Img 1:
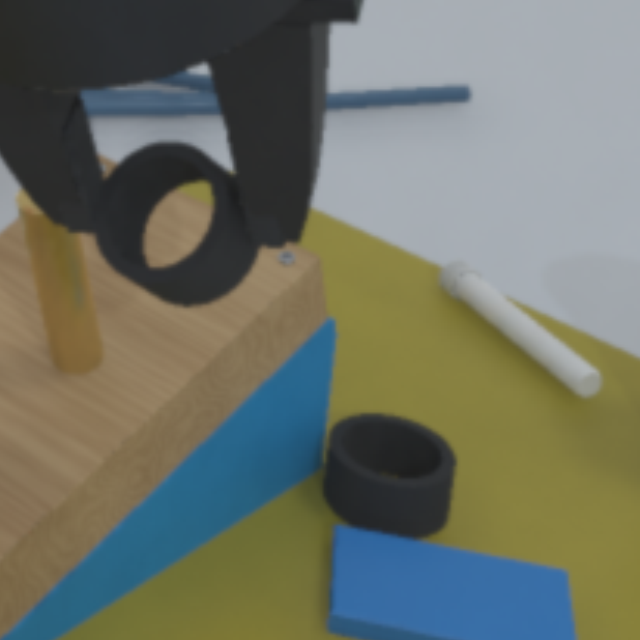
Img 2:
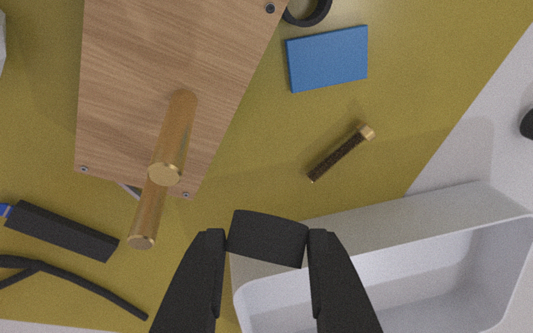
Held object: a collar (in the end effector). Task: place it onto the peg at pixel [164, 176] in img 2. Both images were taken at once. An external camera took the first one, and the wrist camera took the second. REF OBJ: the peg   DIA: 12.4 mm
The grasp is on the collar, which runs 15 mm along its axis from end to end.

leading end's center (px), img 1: (195,236)
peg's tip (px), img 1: (43,192)
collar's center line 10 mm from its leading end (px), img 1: (171,219)
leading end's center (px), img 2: (271,219)
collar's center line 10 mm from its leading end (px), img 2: (265,245)
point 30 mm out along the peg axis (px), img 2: (144,251)
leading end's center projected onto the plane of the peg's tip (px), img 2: (270,202)
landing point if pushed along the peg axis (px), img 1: (200,265)
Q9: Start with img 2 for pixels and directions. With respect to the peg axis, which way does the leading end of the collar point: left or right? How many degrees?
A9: 10° right
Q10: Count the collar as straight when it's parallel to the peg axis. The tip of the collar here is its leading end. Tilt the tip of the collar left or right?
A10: Left
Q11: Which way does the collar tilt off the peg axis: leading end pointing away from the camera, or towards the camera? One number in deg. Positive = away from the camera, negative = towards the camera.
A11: -32
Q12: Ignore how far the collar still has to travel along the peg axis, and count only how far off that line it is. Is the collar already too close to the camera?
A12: No
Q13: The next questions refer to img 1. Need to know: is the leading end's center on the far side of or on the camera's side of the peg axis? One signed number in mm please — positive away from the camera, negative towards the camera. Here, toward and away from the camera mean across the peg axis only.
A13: -30.0
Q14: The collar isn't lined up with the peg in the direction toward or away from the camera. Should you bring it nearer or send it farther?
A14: Farther
